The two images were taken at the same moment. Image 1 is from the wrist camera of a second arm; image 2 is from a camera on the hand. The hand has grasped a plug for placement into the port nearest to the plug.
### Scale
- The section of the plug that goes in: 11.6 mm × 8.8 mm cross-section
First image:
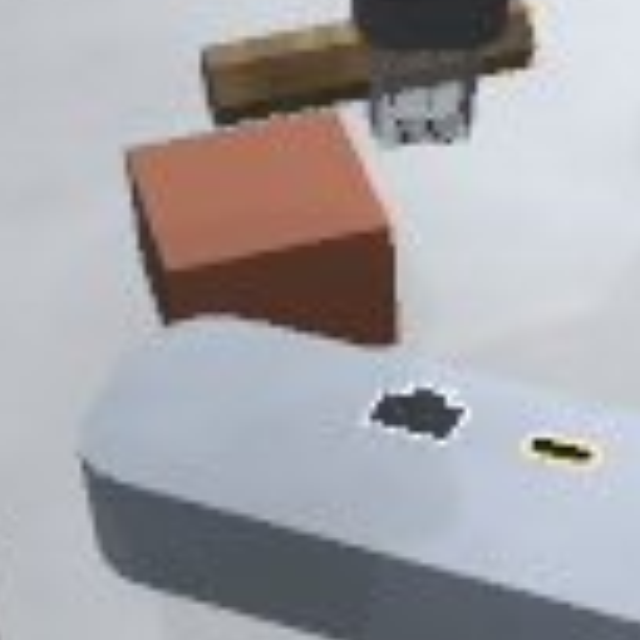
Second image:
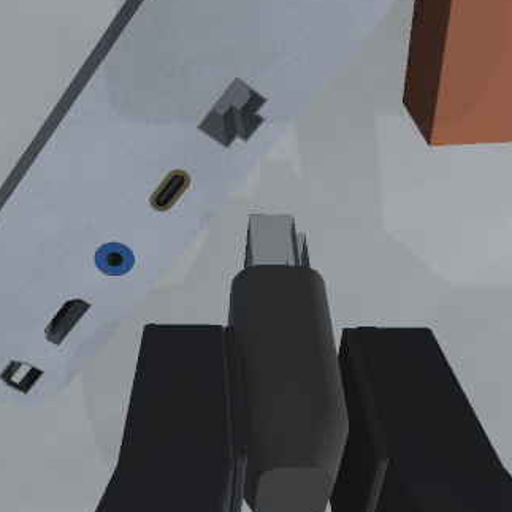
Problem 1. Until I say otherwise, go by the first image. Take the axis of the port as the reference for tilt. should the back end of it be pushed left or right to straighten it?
left

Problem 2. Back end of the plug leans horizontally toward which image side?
Right

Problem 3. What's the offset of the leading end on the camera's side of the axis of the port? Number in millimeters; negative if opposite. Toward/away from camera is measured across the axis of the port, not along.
-3.0

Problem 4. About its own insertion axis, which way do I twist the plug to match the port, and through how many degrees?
Clockwise, through 35 degrees.
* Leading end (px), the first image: [418, 130]
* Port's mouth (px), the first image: [416, 415]
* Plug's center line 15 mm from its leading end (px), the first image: [427, 23]
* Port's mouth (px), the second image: [231, 113]
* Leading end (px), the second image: [267, 244]
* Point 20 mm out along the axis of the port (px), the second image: [239, 159]
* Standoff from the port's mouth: 43.6 mm
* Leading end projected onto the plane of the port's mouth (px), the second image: [244, 126]
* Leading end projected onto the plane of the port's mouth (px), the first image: [431, 400]
